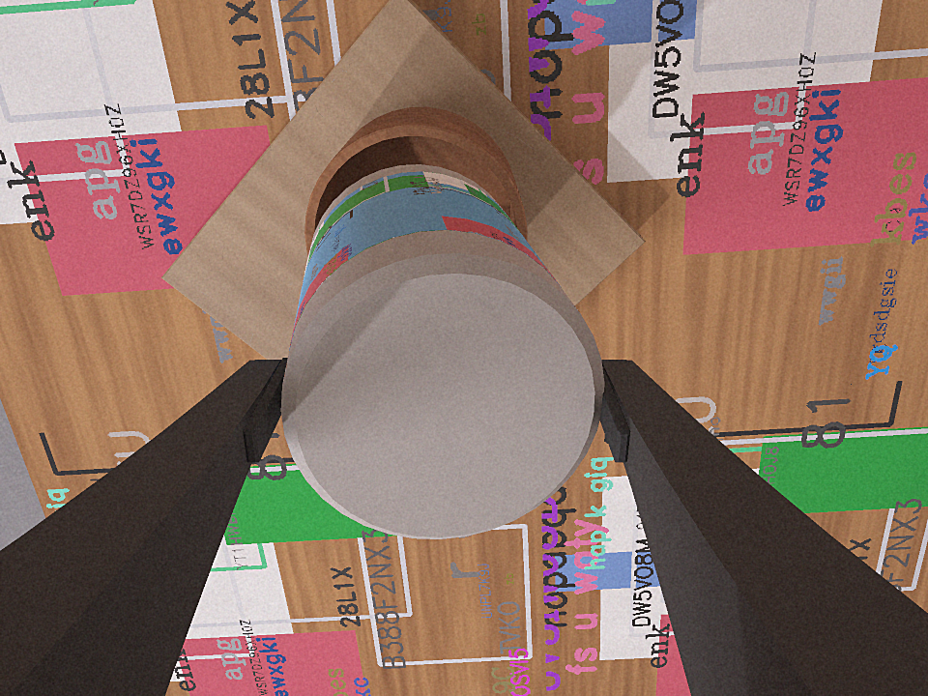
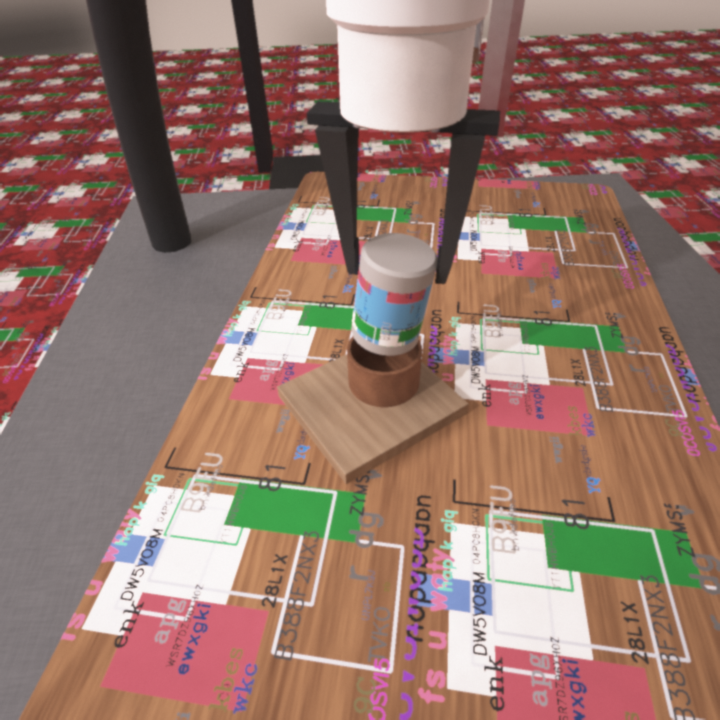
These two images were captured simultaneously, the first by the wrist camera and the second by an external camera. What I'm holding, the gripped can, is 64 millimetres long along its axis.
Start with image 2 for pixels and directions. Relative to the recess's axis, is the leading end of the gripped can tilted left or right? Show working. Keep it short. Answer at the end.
Leading end at x=384, y=333
50 mm back along its center line: x=396, y=271
If it were straight, that would be at x=385, y=270
The difference has a component of 10.7 px right
At about 1.68 px/mm, that's 10.7 / 1.68 = 6.4 mm
Its tail end leans asin(6.4 / 50) = 7° that way, so its leading end points left
=> Left

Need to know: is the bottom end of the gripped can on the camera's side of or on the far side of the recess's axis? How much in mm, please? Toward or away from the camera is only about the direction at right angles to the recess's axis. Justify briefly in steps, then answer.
Image 2: leading end at x=384, y=333, recess at x=384, y=347
Image 1: leading end at x=415, y=268, recess at x=416, y=240
Let g be the gap along the axis, d the offset away from image 2's camera, and s the offset to the right in image 2
s ≈ 0.1 mm
In image 2 it looks 9.2 mm out along the axis: 0.74 g + 0.67 d = 9.2
In image 1 it looks 5.9 mm out along the axis: 0.29 g - 0.89 d - 0.36 s = 5.9
Solving: g = 14.3 mm, d = -2.0 mm
=> Camera's side, 2.0 mm

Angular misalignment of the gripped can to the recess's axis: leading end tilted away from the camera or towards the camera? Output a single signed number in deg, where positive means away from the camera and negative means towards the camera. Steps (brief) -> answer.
Leading end at x=384, y=333
50 mm back along its center line: x=396, y=271
If it were straight, that would be at x=385, y=270
The difference has a component of 0.8 px towards the camera
At about 0.95 px/mm, that's 0.8 / 0.95 = 0.8 mm
Its tail end leans asin(0.8 / 50) = 1° that way, so its leading end points away from the camera
=> +1
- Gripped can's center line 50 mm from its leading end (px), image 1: x=438, y=371
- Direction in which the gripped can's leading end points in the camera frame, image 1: [-0.13, -0.41, 0.90]
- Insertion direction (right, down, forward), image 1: [0.00, -0.42, 0.91]
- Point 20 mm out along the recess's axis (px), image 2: x=384, y=325
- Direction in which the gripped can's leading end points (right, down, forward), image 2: [-0.11, 0.71, 0.70]
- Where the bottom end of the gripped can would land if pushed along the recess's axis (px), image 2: x=384, y=349
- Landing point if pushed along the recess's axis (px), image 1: x=418, y=248

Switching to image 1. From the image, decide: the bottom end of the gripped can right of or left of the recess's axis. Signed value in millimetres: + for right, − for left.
+0.8

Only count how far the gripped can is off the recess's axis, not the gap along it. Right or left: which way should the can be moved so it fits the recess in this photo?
left

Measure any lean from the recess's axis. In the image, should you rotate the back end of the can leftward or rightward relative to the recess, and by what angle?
Leftward, 7°

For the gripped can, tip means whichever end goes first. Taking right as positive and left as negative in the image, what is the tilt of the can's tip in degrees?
-7°
